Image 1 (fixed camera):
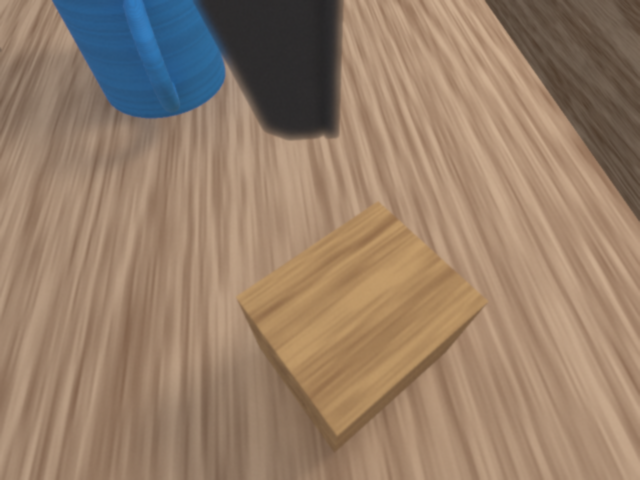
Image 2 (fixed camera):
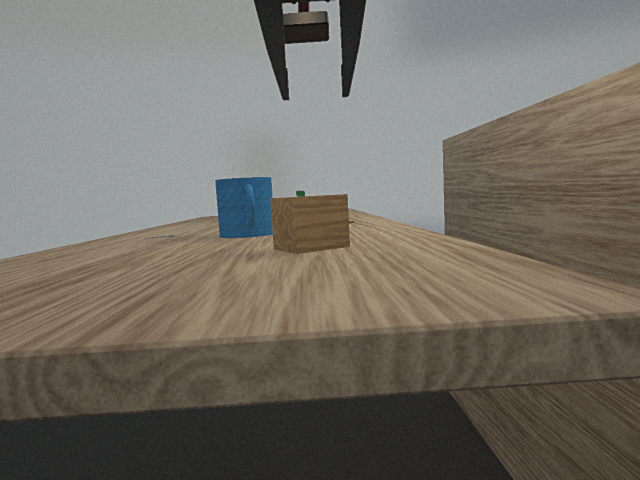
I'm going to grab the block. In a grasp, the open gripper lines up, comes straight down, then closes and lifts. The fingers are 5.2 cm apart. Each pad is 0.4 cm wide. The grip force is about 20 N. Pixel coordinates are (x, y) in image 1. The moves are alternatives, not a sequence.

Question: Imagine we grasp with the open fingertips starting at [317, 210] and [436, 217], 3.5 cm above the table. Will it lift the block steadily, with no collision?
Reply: No

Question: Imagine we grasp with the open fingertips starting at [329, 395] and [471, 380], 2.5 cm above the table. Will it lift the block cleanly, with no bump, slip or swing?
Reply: No
